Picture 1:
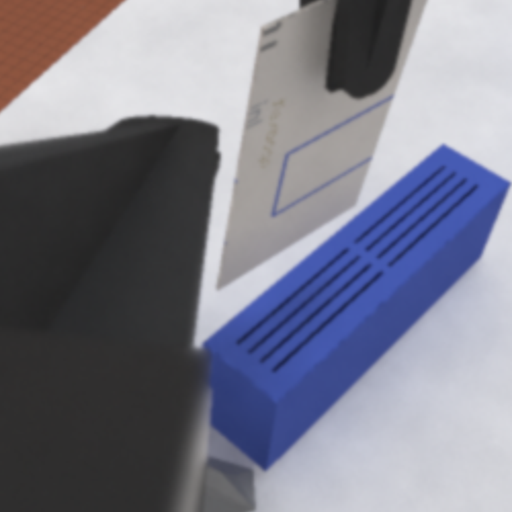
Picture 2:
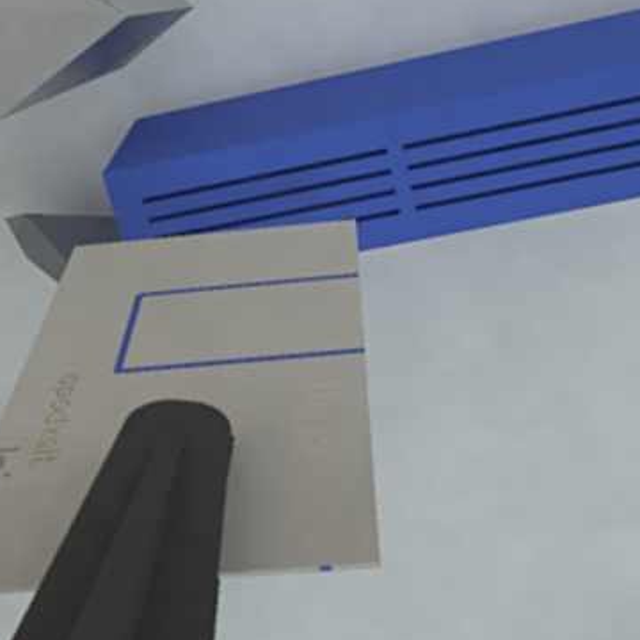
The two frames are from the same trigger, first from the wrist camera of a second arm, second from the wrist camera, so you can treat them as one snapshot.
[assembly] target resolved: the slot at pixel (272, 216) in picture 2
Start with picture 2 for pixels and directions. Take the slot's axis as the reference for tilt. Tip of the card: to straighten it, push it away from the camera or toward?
Away
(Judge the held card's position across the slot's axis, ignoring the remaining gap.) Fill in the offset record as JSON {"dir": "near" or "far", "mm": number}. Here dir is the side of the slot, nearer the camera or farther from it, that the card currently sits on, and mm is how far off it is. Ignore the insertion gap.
{"dir": "near", "mm": 5}
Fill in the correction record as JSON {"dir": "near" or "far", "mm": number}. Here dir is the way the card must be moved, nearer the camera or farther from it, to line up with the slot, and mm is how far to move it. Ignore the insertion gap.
{"dir": "far", "mm": 5}
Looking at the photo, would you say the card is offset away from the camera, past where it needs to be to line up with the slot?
No
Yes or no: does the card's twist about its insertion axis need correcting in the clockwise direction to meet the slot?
No
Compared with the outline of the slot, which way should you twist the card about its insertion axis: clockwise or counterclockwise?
Twist it counterclockwise.
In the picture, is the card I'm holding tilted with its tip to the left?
Yes
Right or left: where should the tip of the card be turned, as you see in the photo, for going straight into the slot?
right
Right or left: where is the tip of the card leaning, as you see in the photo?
left
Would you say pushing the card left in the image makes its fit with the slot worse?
Yes
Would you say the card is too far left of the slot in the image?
Yes
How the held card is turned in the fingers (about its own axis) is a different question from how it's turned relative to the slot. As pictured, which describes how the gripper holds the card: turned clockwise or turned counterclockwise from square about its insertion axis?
It's held turned counterclockwise from square.
